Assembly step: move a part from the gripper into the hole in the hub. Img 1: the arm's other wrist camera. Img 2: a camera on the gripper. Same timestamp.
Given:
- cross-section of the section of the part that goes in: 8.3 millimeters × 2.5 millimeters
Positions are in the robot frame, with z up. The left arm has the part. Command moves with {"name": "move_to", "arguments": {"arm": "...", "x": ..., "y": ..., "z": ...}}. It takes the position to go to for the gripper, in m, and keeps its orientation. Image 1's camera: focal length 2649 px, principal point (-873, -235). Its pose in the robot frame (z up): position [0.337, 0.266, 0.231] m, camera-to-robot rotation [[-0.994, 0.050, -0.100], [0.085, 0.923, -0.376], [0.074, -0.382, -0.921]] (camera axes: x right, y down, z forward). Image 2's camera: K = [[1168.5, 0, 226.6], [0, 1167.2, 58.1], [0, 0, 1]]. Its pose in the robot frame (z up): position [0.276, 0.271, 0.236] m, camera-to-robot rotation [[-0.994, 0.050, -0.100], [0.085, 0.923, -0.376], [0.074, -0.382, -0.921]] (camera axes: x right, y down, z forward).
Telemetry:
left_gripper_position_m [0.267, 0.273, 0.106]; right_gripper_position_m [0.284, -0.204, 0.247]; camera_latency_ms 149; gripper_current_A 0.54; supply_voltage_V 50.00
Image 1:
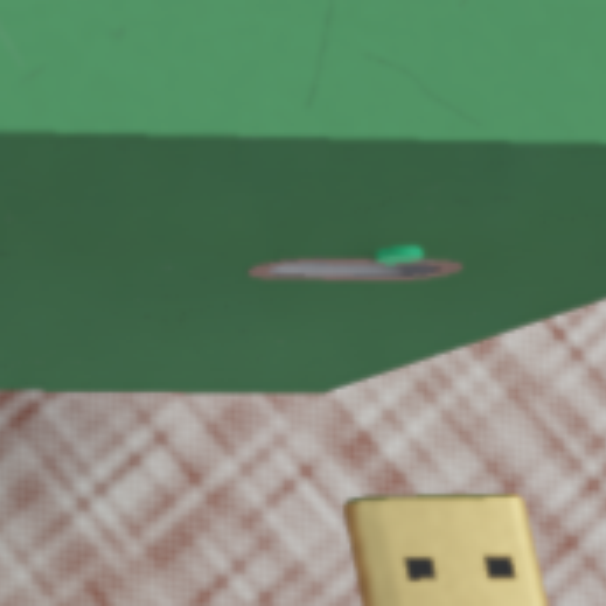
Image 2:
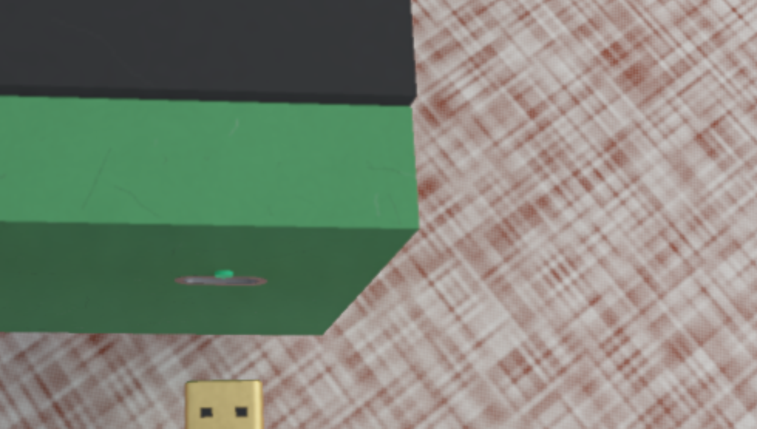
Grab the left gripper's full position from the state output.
[0.267, 0.273, 0.106]
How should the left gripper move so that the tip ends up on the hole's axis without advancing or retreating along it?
{"name": "move_to", "arguments": {"arm": "left", "x": 0.267, "y": 0.273, "z": 0.103}}
